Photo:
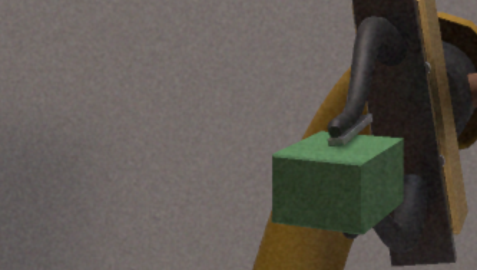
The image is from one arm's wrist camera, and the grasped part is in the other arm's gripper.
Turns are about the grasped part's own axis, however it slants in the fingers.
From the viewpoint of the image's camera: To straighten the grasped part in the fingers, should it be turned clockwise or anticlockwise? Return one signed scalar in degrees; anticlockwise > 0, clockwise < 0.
9
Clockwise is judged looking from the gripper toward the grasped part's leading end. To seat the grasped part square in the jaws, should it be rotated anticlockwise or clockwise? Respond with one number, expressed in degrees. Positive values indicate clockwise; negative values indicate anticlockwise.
9
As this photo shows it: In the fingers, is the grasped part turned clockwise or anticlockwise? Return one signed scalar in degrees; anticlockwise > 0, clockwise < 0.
-9
